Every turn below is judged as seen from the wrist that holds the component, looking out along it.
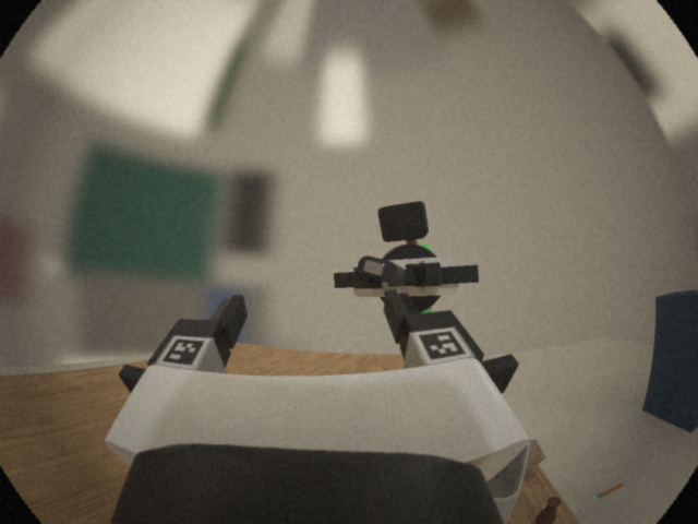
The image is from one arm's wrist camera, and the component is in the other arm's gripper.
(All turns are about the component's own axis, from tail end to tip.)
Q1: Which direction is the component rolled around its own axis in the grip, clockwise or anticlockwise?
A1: anticlockwise
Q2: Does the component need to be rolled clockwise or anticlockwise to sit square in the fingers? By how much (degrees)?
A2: clockwise, 17 degrees
